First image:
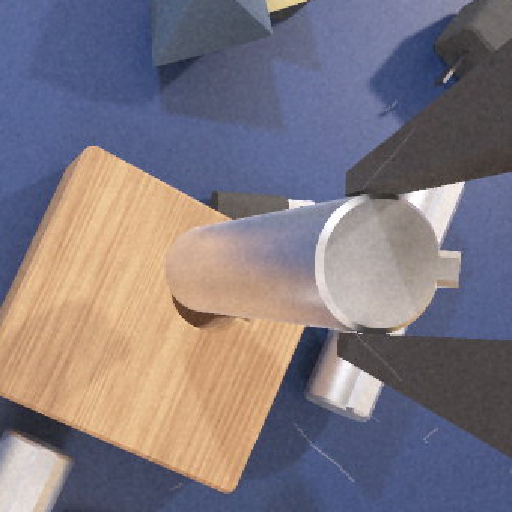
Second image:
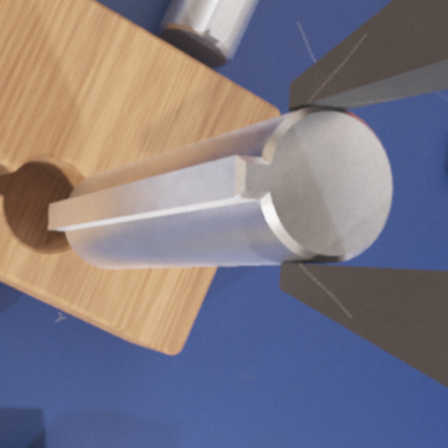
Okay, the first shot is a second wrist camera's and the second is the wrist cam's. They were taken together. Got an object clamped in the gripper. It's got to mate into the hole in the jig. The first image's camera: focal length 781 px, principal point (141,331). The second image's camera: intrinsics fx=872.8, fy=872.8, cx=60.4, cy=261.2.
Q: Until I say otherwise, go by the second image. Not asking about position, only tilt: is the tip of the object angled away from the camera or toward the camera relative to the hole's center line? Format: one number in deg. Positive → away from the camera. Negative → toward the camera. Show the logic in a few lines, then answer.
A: Tip at (107,221)
50 mm back along its center line: (192,206)
If it were straight, that would be at (187,217)
The difference has a component of 6.0 px away from the camera
At about 4.17 px/mm, that's 6.0 / 4.17 = 1.4 mm
Its rear end leans asin(1.4 / 50) = 2° that way, so its tip points toward the camera
So: -2
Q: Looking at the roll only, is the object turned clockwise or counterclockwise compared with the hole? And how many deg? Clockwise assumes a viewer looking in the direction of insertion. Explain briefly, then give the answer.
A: Across its tip, its midline runs from (106,264) to (109,177)
Matched to the hole, that would run from (91,260) to (124,182)
So it's rolled about 22° counterclockwise
So: Counterclockwise, 22°
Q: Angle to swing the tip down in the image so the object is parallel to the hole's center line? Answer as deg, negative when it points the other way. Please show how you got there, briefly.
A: Tip at (107,221)
50 mm back along its center line: (192,206)
If it were straight, that would be at (187,217)
The difference has a component of 10.3 px up in the image
At about 4.57 px/mm, that's 10.3 / 4.57 = 2.3 mm
Its rear end leans asin(2.3 / 50) = 3° that way, so its tip points down in the image
So: -3
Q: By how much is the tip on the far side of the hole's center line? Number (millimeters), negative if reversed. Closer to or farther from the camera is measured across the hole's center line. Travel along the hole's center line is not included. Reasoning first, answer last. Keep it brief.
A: The second image: tip at (107,221), hole at (49,203)
The first image: tip at (204,269), hole at (211,289)
Let g be the gap along the axis, d the offset away from the second image's camera, and s the offset downward in the second image
s ≈ 6.2 mm
In the second image it looks 15.2 mm out along the axis: 0.29 g + 0.96 d - 0.04 s = 15.2
In the first image it looks -1.4 mm out along the axis: 0.36 g - 0.93 d + 0.01 s = -1.4
Solving: g = 21.1 mm, d = 9.7 mm
So: 9.7
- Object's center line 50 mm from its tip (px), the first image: (271,267)
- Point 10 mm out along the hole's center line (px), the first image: (222,288)
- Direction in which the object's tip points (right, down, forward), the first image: [-0.25, -0.07, 0.97]
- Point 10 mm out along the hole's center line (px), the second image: (59,202)
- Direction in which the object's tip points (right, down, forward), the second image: [-0.32, 0.02, 0.95]
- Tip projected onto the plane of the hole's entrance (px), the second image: (82,222)
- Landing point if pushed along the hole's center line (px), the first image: (182,272)
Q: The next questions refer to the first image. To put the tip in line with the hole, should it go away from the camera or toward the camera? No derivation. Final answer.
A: Away
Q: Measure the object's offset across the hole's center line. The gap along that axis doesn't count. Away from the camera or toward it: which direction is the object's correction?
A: Away from the camera.
